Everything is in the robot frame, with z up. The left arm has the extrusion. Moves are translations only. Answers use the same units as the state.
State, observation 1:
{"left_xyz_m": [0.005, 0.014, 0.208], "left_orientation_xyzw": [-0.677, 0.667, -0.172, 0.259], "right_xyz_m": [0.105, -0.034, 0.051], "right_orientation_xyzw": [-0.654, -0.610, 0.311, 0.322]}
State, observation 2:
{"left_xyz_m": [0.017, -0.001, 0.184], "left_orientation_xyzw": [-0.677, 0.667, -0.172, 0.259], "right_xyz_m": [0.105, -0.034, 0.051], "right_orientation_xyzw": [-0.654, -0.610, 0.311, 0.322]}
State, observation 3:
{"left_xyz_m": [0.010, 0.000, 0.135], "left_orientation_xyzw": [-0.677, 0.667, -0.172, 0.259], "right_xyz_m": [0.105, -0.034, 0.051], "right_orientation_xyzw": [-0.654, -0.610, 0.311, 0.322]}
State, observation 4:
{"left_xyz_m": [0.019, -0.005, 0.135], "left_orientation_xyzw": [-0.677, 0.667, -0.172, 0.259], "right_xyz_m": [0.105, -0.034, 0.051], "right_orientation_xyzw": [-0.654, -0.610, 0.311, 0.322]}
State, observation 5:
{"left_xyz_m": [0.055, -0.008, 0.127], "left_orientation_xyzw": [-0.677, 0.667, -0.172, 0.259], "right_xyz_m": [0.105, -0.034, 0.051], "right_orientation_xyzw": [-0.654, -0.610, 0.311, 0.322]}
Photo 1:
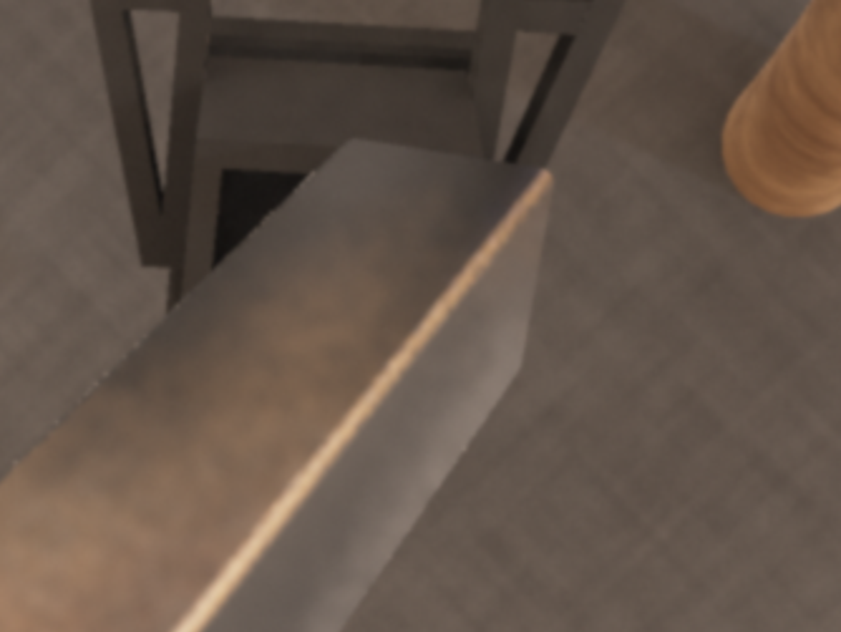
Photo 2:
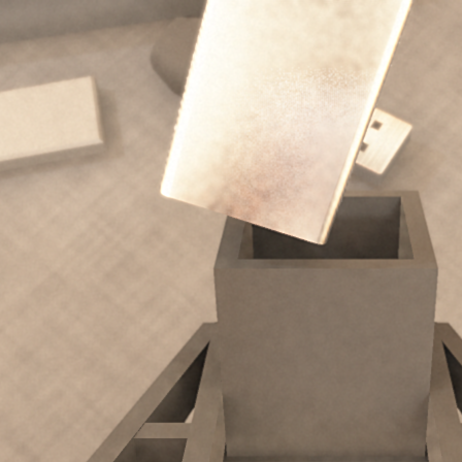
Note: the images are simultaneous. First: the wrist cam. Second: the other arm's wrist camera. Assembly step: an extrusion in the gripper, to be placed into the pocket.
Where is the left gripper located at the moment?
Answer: [0.055, -0.008, 0.127]
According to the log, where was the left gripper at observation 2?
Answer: [0.017, -0.001, 0.184]
